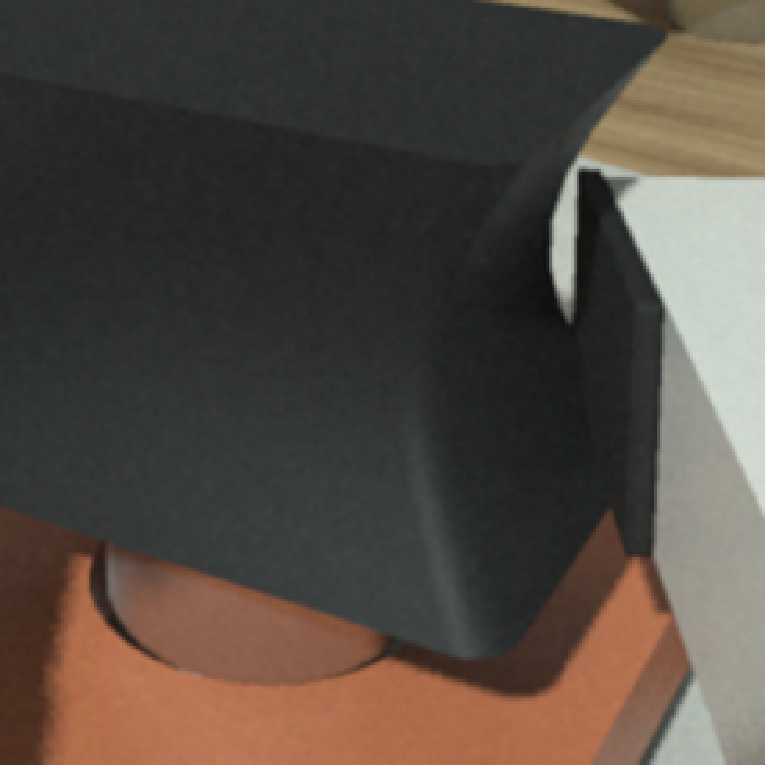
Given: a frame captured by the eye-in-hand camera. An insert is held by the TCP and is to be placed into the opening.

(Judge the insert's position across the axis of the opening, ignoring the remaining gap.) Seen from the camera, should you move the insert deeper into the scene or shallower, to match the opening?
Deeper
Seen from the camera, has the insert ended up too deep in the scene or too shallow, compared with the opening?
Too shallow
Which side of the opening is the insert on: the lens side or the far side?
the lens side
